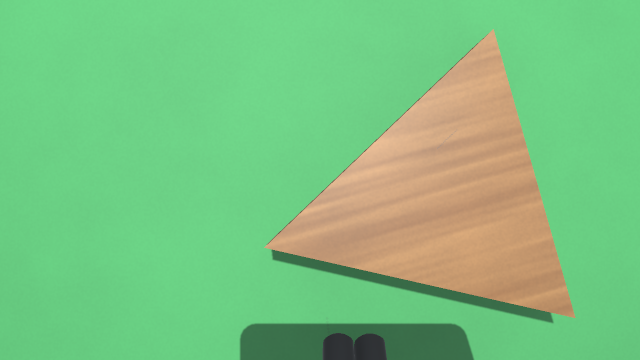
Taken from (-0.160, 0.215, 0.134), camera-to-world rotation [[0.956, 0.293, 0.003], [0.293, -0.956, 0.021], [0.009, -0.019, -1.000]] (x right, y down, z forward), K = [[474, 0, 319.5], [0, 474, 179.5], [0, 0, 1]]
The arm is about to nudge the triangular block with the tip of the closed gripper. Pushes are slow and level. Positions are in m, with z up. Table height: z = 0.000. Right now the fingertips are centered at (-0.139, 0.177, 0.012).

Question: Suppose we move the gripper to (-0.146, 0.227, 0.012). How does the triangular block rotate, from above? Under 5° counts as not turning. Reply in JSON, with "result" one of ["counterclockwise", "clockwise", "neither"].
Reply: {"result": "clockwise"}
